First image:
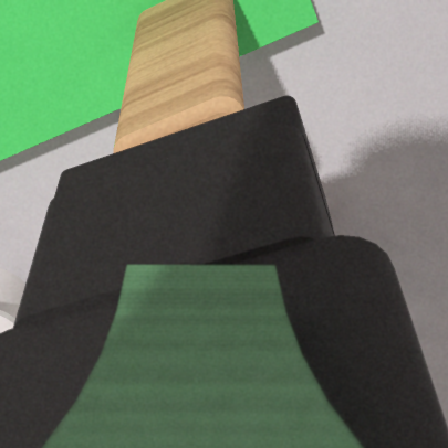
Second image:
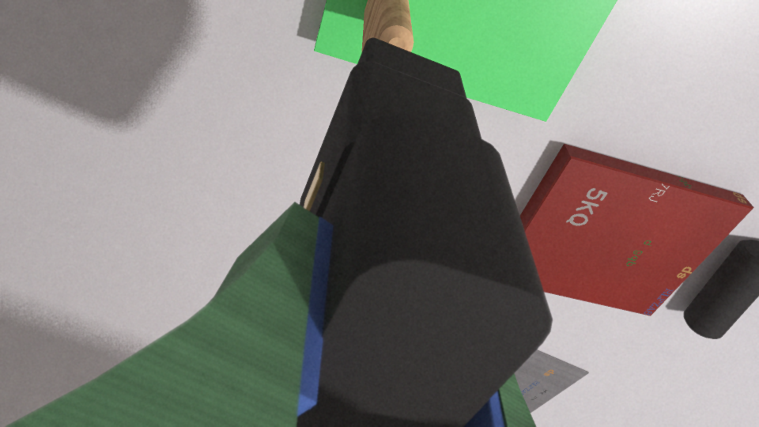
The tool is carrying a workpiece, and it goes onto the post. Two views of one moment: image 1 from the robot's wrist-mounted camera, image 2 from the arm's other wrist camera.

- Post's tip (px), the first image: (177, 141)
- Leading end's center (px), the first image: (194, 188)
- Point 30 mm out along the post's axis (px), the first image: (172, 260)
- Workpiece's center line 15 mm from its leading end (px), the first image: (194, 255)
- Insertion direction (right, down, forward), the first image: [0.00, -0.63, 0.78]
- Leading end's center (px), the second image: (381, 130)
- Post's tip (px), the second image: (384, 79)
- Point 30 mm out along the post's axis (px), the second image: (386, 161)
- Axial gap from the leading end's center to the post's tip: 15.8 mm
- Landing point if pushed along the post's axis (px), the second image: (380, 91)
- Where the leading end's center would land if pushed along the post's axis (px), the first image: (195, 133)

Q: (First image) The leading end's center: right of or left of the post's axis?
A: Right

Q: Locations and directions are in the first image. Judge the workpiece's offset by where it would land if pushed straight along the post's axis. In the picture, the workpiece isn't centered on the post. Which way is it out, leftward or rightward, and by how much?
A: Rightward, 2.6 mm

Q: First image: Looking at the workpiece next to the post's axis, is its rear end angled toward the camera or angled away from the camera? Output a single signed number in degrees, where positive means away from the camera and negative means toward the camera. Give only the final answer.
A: 0

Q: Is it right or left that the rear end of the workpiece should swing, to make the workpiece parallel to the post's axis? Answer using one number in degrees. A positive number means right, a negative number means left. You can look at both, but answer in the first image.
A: 0

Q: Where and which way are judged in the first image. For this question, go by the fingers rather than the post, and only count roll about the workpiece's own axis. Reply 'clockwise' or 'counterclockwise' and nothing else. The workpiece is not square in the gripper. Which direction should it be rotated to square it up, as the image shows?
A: clockwise

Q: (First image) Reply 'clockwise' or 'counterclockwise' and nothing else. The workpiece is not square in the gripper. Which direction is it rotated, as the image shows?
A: counterclockwise

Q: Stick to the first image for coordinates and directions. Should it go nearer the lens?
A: No

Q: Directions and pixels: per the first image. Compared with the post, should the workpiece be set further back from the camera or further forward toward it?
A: Further back

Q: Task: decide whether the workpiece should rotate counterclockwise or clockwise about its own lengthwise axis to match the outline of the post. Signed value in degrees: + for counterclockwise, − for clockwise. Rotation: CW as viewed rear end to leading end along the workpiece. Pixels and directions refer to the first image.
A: 4

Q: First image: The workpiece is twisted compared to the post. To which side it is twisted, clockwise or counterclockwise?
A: Clockwise
